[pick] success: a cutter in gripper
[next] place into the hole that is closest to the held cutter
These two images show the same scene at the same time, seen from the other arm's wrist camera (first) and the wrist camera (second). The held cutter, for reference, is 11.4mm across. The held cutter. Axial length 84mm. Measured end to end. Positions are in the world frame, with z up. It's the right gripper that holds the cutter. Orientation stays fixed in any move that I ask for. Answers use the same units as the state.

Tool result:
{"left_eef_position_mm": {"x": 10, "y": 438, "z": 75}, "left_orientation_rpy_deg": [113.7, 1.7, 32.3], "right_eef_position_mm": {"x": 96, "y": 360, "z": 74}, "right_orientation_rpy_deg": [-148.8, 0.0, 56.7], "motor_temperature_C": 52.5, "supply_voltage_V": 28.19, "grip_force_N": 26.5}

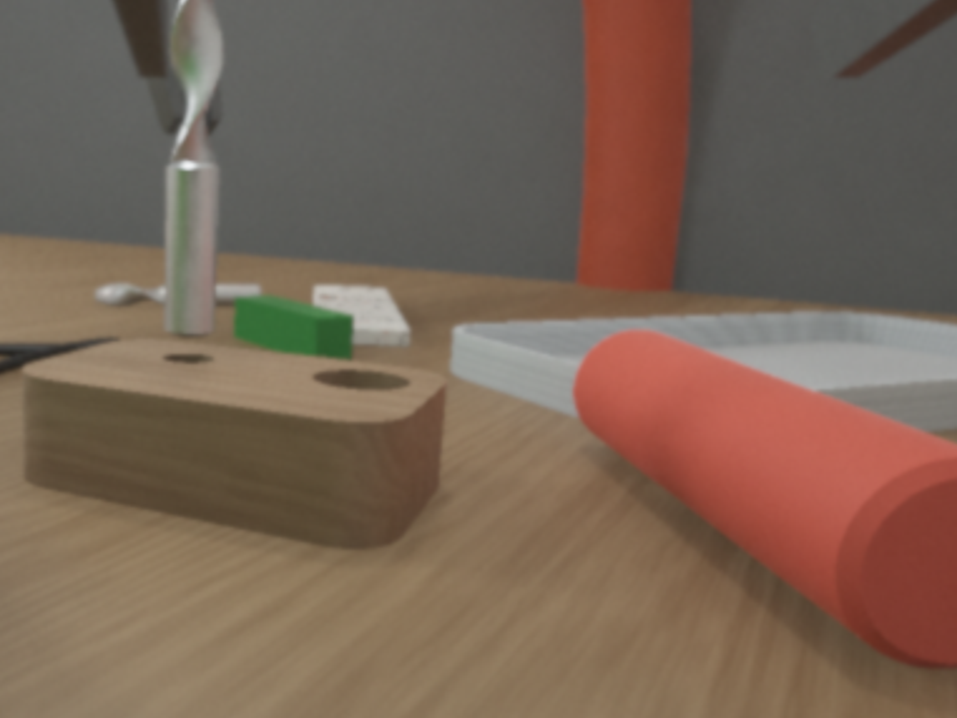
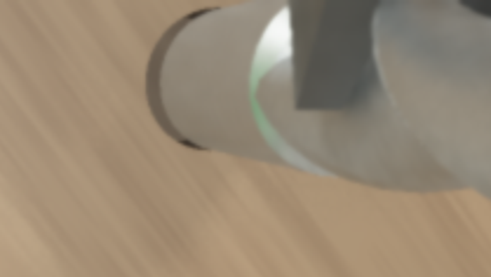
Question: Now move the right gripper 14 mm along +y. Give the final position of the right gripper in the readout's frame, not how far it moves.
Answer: {"x": 96, "y": 374, "z": 74}
